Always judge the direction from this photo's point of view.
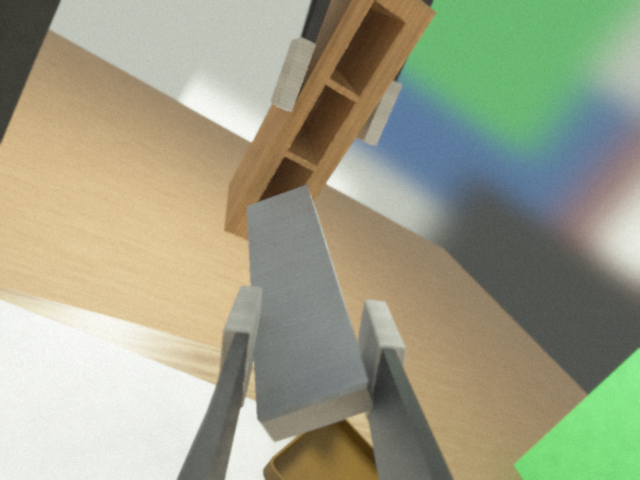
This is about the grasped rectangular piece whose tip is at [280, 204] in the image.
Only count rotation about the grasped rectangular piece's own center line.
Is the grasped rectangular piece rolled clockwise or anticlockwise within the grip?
Anticlockwise
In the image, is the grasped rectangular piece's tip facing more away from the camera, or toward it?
Away
